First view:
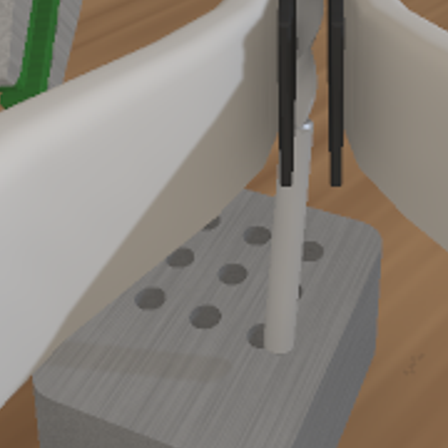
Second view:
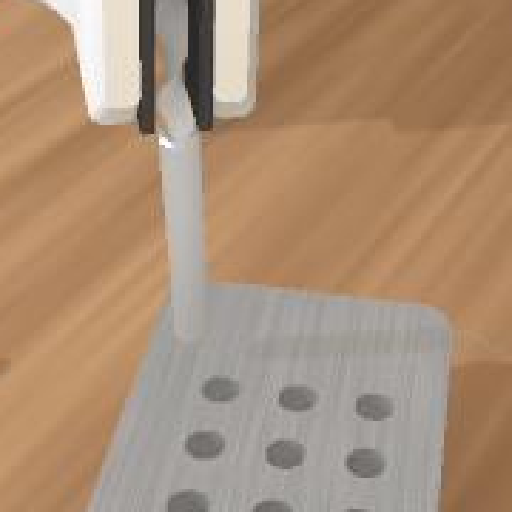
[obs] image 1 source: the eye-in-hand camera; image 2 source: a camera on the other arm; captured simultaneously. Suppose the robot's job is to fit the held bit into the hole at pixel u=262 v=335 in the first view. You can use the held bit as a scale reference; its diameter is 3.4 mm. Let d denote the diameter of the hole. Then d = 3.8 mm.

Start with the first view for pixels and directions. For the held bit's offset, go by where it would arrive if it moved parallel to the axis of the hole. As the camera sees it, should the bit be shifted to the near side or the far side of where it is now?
the far side
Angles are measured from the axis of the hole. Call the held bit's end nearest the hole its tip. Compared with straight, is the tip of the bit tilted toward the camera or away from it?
The tip is tilted 10.6° toward the camera.
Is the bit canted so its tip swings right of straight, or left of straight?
Left
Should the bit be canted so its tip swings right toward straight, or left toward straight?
Right
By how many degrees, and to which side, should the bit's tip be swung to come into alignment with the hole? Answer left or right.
3.7 degrees, right
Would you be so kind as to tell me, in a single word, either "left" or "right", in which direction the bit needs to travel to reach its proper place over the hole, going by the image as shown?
left
